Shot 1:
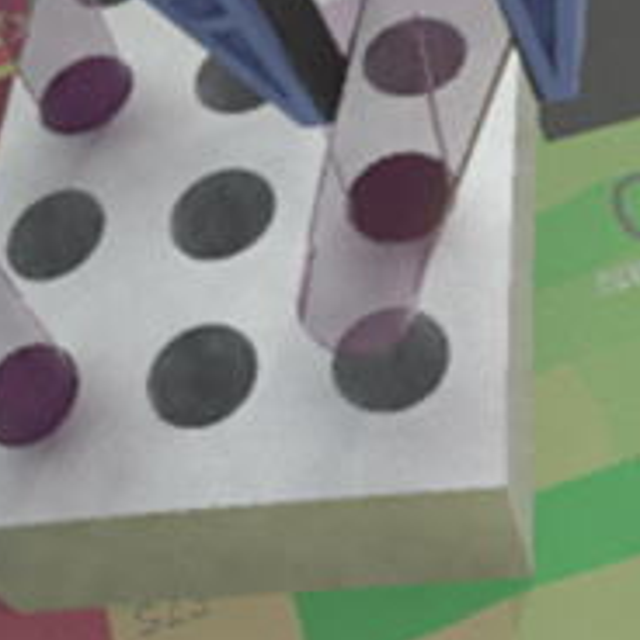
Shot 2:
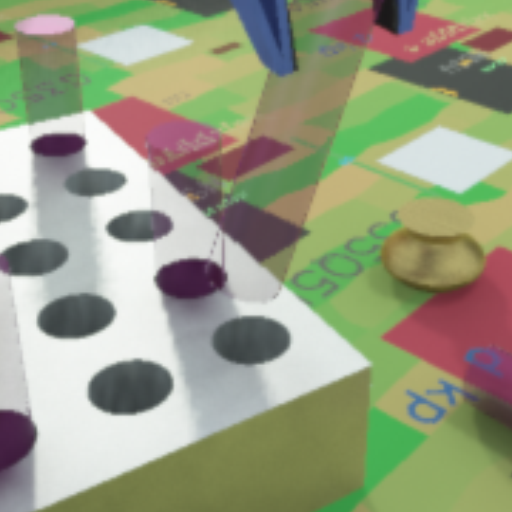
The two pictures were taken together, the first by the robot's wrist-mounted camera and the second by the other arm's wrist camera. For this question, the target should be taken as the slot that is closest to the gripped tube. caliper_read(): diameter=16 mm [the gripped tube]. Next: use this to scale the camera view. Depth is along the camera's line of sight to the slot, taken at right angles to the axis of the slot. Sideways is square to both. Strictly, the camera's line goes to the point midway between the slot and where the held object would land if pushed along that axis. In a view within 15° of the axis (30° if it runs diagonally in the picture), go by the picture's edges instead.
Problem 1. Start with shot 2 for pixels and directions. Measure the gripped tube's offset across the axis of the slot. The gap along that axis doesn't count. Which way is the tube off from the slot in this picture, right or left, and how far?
Left, 2.0 mm
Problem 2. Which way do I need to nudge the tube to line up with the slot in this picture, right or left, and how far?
Right, 2.0 mm
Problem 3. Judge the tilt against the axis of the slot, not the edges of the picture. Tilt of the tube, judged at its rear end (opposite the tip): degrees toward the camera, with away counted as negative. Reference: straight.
-7°
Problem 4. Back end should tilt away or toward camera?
toward
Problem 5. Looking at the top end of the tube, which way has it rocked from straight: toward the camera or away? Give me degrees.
Away from the camera, 7°
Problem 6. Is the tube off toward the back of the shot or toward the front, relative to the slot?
Toward the front
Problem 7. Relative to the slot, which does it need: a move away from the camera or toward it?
away
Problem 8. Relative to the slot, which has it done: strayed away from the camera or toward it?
toward
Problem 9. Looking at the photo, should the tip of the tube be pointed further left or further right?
It should be pointed further right.
